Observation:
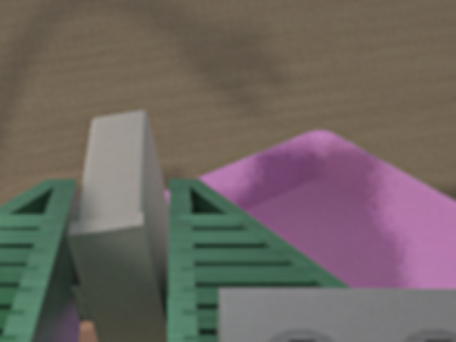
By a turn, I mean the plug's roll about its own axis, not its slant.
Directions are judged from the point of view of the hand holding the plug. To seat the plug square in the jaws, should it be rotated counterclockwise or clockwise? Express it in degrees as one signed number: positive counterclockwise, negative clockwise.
-10
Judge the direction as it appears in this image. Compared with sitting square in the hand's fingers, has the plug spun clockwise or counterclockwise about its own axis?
counterclockwise
